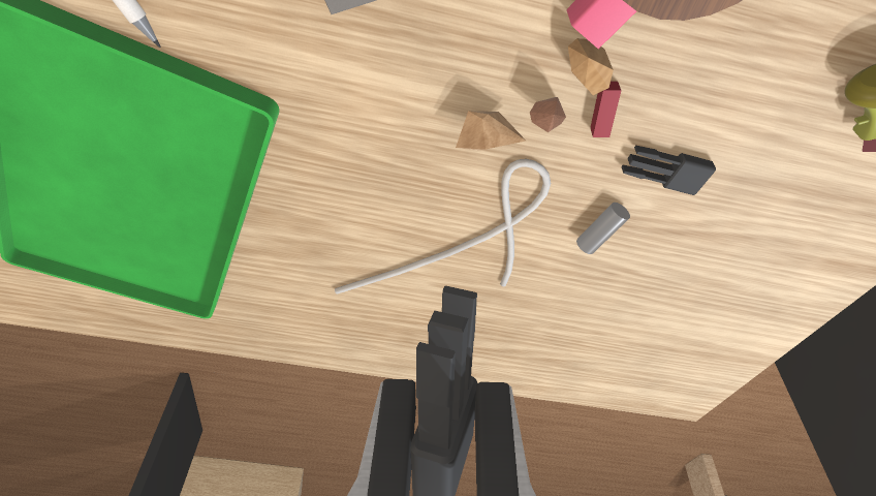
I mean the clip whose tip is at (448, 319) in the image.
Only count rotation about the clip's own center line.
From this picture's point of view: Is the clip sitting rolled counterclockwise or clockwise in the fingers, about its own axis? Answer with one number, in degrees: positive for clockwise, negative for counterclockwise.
16
